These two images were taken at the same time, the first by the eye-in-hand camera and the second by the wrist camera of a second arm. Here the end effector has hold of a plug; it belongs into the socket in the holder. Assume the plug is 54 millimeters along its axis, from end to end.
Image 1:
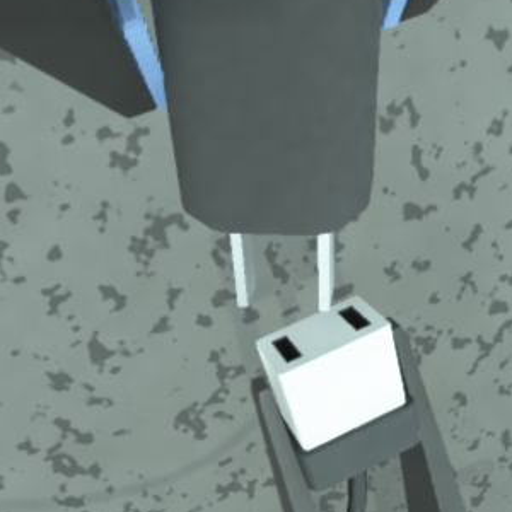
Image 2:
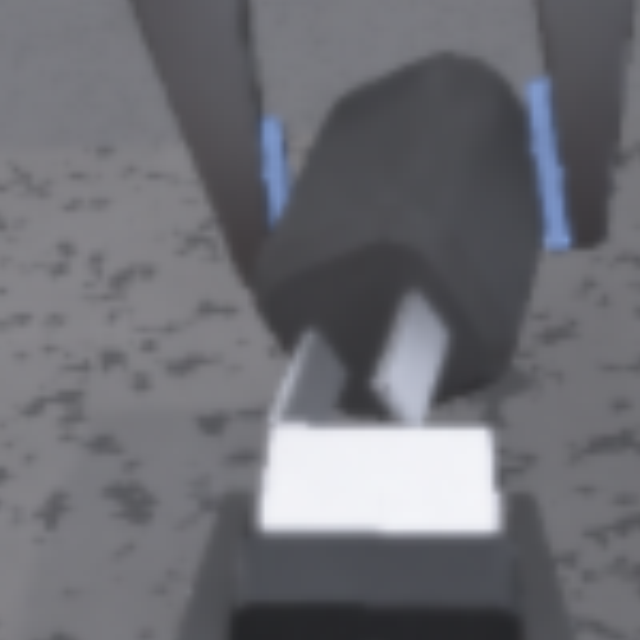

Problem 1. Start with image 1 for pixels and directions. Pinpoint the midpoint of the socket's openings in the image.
(320, 333)

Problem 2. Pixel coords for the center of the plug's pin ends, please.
(286, 299)

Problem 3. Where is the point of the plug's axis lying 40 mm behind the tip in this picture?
(272, 10)

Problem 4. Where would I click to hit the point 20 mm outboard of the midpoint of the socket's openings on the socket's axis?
(289, 225)

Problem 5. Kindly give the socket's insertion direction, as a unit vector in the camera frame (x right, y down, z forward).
[0.27, 0.78, 0.56]

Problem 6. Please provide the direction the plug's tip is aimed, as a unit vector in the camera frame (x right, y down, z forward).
[0.05, 0.80, 0.60]

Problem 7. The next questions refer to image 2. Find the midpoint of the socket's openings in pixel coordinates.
(380, 482)

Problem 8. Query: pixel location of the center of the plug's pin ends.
(341, 428)

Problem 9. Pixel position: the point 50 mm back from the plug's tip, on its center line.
(437, 163)

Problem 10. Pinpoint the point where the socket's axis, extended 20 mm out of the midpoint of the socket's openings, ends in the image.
(383, 367)

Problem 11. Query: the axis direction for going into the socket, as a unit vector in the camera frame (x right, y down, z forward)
[-0.04, 0.49, -0.87]

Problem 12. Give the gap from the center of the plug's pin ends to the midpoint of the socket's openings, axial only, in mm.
9 mm

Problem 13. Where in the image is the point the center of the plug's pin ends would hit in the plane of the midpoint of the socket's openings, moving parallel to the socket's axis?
(338, 481)

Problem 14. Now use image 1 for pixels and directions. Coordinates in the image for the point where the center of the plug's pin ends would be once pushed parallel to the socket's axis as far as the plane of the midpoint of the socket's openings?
(299, 343)

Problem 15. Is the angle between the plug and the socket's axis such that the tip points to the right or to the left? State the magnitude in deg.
left, 12.5°

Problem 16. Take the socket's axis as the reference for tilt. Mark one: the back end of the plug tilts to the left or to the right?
right

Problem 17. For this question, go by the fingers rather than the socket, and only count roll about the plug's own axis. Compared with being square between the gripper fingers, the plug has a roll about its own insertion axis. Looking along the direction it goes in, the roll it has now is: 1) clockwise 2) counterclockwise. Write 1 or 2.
1

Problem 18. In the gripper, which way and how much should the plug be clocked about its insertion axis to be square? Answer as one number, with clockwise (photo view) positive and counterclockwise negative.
-22.3°

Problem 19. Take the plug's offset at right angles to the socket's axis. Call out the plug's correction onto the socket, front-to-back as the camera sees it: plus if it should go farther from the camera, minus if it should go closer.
+1 mm

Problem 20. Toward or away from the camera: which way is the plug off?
Toward the camera

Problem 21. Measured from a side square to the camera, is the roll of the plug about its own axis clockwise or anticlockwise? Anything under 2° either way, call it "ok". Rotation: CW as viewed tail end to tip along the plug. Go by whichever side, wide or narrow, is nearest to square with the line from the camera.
clockwise

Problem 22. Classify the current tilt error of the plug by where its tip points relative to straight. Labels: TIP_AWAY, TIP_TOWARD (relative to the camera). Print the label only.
TIP_AWAY

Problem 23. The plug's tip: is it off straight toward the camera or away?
Away, by 2.7°.

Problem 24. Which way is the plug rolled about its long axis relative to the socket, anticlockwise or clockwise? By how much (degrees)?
clockwise, 31.2°

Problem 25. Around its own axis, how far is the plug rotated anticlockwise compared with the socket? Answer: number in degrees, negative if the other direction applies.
-31.2

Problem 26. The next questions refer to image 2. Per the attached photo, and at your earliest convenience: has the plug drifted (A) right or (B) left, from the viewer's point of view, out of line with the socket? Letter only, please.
B

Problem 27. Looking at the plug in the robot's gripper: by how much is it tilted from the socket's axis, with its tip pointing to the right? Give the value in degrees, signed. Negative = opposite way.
-11.3
